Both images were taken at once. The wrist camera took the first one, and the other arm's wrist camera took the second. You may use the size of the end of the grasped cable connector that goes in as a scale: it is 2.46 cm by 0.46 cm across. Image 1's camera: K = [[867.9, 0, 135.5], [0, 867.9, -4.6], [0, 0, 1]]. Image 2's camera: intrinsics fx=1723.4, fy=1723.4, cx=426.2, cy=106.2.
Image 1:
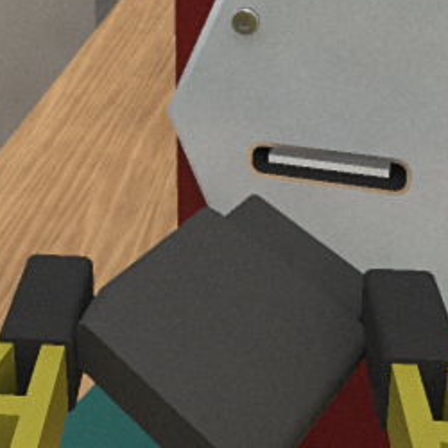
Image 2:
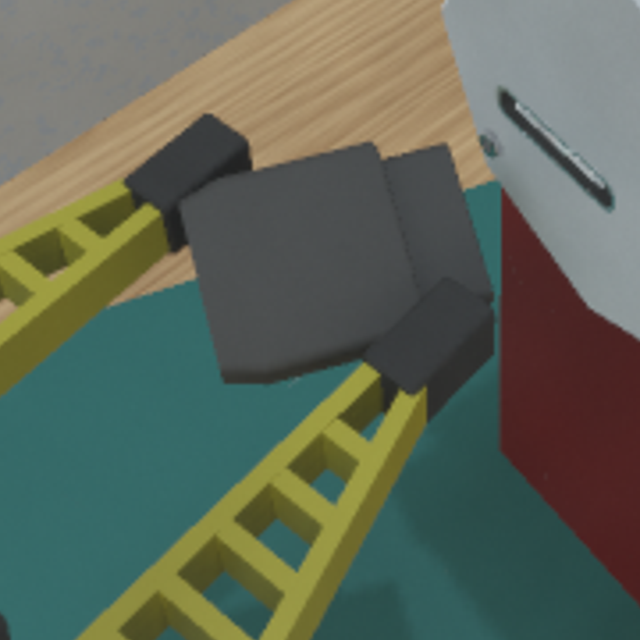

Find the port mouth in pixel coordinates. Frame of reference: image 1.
(327, 168)
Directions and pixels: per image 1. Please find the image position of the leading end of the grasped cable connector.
(312, 248)
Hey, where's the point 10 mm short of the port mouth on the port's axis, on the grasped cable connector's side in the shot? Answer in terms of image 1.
(320, 199)
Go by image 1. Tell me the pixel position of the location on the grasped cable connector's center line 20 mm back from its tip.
(240, 320)
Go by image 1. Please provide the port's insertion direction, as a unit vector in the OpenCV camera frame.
[0.31, -0.30, 0.90]
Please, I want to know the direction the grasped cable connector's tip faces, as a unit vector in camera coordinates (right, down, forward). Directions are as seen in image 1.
[0.64, -0.28, 0.72]
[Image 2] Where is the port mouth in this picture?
(554, 147)
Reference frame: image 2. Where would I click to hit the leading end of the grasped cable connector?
(470, 221)
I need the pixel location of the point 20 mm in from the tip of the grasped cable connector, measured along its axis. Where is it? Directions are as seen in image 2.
(336, 256)
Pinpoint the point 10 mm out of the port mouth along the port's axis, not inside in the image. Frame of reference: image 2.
(500, 181)
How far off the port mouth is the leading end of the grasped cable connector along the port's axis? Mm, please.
15 mm
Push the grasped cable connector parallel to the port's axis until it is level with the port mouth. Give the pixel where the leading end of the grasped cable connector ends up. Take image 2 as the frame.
(552, 169)
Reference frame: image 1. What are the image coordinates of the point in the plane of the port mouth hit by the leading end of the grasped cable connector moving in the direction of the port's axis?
(324, 196)
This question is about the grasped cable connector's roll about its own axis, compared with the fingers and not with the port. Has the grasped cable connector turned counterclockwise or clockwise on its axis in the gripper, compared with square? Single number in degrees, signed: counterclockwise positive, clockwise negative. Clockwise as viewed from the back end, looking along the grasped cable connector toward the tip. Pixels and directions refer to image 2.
-19
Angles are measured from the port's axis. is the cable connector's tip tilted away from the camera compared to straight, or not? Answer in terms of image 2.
no
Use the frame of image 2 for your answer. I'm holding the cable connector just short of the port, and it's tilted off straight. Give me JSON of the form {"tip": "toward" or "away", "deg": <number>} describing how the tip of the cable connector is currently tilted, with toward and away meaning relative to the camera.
{"tip": "toward", "deg": 13}
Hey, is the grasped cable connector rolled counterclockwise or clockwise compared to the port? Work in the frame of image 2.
Clockwise
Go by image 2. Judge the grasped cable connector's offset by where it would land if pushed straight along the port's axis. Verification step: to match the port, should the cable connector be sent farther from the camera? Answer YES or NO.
NO
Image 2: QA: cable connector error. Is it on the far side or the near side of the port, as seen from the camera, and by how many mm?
Far side, 5 mm
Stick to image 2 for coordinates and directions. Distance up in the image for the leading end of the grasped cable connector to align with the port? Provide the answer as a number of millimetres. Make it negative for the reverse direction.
3
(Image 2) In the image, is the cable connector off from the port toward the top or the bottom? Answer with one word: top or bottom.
bottom
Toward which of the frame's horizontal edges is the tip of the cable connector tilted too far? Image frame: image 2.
Toward the bottom edge
